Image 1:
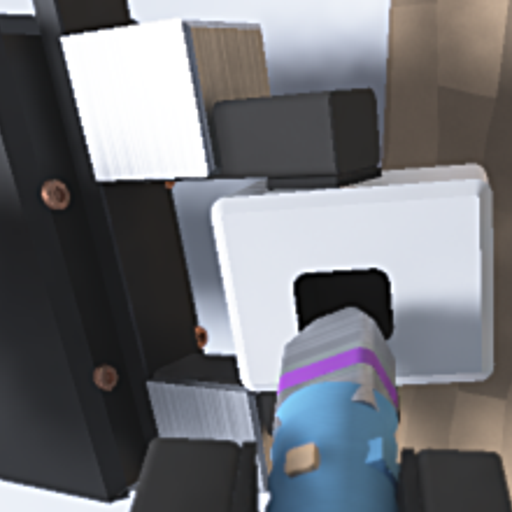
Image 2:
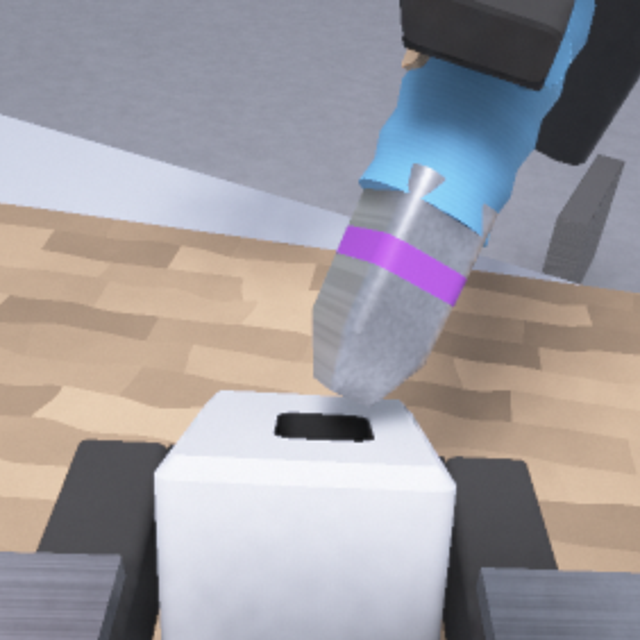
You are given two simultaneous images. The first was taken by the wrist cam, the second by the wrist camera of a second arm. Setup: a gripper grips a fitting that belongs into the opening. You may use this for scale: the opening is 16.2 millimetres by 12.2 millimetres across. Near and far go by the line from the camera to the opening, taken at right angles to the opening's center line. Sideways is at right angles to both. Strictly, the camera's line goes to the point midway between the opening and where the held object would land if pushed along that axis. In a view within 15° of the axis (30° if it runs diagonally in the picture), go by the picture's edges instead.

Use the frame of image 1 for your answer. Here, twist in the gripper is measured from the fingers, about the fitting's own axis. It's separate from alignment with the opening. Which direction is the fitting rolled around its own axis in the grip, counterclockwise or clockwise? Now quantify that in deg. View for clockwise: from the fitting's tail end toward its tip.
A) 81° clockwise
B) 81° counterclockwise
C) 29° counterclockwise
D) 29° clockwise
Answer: C
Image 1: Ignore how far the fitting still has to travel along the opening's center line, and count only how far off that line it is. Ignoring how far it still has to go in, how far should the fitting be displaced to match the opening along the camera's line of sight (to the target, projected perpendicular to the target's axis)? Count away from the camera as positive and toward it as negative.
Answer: -1.7 mm
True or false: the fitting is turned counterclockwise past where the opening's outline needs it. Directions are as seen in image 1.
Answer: True
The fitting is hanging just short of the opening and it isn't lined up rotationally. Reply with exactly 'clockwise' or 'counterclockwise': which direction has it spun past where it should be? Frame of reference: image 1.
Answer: counterclockwise
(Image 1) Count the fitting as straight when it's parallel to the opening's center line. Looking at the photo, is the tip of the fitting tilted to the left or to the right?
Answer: To the left.
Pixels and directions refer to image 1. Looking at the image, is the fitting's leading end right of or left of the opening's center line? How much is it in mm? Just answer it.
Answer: 1.1 mm right
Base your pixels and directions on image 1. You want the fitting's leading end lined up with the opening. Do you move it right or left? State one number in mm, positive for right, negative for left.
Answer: -1.1
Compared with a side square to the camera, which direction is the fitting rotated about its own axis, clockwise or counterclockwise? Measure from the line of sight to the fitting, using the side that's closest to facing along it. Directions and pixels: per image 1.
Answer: Counterclockwise
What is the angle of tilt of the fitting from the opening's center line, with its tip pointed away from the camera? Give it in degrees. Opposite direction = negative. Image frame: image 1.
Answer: -17
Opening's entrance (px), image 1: x=343, y=308
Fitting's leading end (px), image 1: x=341, y=327
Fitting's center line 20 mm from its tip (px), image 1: x=336, y=413
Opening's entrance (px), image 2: x=323, y=426
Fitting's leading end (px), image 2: x=341, y=392
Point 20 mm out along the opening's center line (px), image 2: x=330, y=257
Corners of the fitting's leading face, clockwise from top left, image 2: x=310, y=375, x=350, y=393, x=373, y=409, x=331, y=391
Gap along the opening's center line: 4.4 mm
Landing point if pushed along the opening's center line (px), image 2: x=339, y=426
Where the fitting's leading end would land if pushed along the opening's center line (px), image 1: x=344, y=320
